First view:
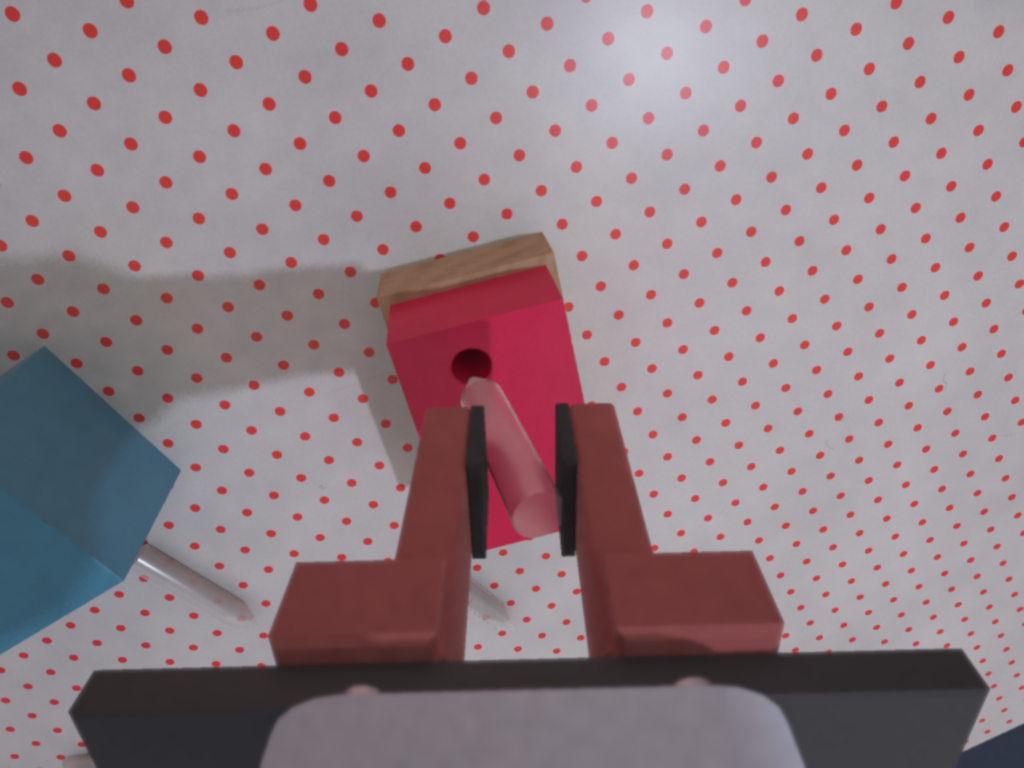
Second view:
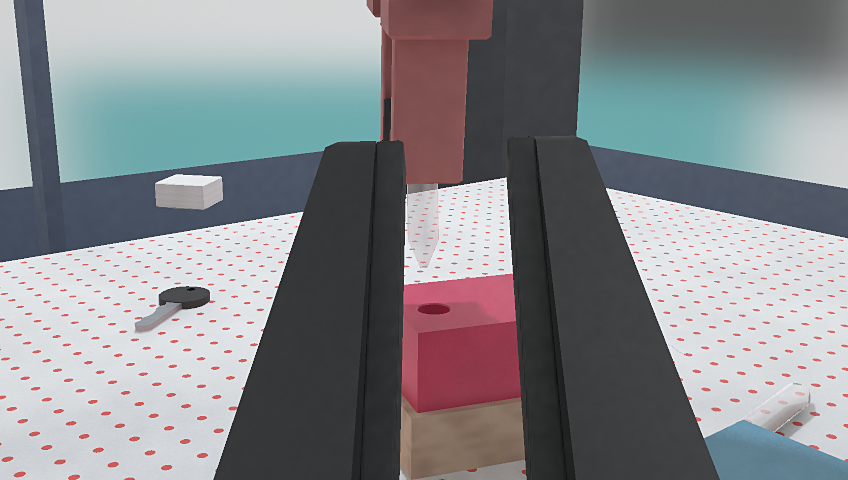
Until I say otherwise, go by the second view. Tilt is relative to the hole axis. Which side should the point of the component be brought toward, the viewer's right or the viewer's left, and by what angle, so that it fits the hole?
The viewer's left, 2°

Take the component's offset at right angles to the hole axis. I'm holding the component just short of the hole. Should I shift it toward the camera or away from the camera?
I should shift it away from the camera.

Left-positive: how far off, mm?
3.1 mm

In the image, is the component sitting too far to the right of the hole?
No

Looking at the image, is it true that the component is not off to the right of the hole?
Yes

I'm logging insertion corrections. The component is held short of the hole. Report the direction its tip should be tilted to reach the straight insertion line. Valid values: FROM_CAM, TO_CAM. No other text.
FROM_CAM
